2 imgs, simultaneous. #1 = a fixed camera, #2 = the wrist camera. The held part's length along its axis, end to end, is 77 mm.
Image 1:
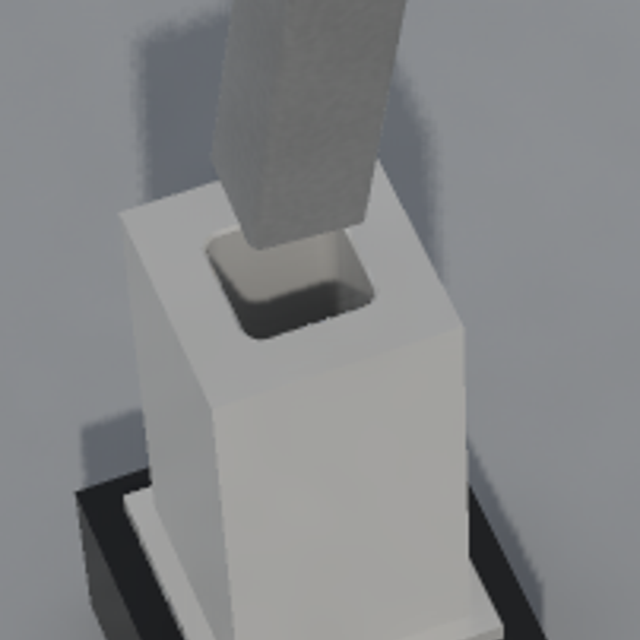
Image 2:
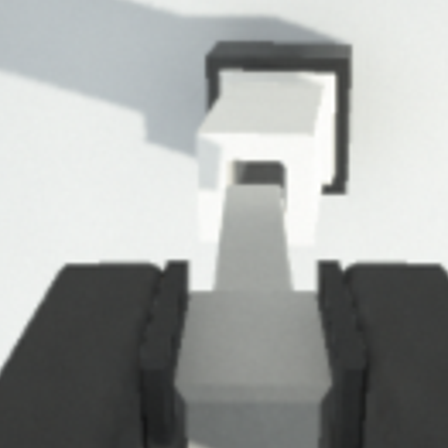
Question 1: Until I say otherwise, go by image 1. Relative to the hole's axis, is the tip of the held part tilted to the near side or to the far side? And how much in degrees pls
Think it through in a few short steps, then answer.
Tip at [287, 189]
20 mm back along its center line: [314, 24]
If it were straight, that would be at [274, 6]
The difference has a component of 18.5 px to the near side
At about 11.07 px/mm, that's 18.5 / 11.07 = 1.7 mm
Its rear end leans asin(1.7 / 20) = 5° that way, so its tip points to the far side
Answer: far side, 5 deg

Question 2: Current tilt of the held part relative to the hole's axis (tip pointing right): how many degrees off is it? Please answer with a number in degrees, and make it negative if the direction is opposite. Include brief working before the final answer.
Tip at [287, 189]
20 mm back along its center line: [314, 24]
If it were straight, that would be at [274, 6]
The difference has a component of 38.8 px right
At about 14.5 px/mm, that's 38.8 / 14.5 = 2.7 mm
Its rear end leans asin(2.7 / 20) = 8° that way, so its tip points left
Answer: -8

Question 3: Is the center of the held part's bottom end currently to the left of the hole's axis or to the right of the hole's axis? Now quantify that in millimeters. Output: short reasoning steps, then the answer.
Tip at [287, 189], hole at [289, 269]
Gap along the axis ≈ 10.4 mm
Pushed straight in, it lands at [294, 277]
Its miss has a component of 3.5 px right
Scale that way ≈ 13.44 px/mm
Offset = 3.5 / 13.44 = 0.3 mm
Answer: right, 0.3 mm

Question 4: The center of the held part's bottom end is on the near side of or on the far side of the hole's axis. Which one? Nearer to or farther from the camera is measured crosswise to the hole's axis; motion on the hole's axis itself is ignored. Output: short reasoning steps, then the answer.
Image 1: tip at [287, 189], hole at [289, 269]
Image 2: tip at [253, 211], hole at [255, 189]
Let g be the gap along the axis, d the offset away from image 1's camera, and s the offset to the right in image 1
s ≈ 0.3 mm
In image 1 it looks 5.8 mm out along the axis: 0.62 g + 0.79 d = 5.8
In image 2 it looks 0.8 mm across the axis (right is positive): -1.0 d - 0.01 s = 0.8
Solving: g = 10.4 mm, d = -0.8 mm
Answer: near side
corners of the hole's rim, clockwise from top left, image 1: [200, 239], [329, 197], [380, 298], [249, 341]
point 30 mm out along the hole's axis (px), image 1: [270, 1]
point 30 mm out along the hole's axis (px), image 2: [230, 260]
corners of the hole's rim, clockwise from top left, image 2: [224, 159], [285, 161], [285, 218], [225, 216]
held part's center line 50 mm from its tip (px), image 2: [253, 332]
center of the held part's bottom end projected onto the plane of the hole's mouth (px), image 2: [260, 189]
